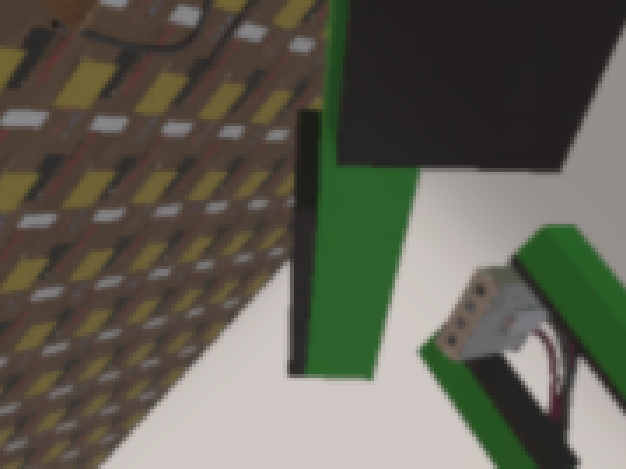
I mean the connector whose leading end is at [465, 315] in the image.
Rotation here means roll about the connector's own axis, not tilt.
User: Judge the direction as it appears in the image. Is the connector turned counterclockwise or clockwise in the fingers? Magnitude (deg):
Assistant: Counterclockwise, 15.0°

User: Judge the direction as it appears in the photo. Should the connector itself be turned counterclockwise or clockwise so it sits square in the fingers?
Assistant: Clockwise
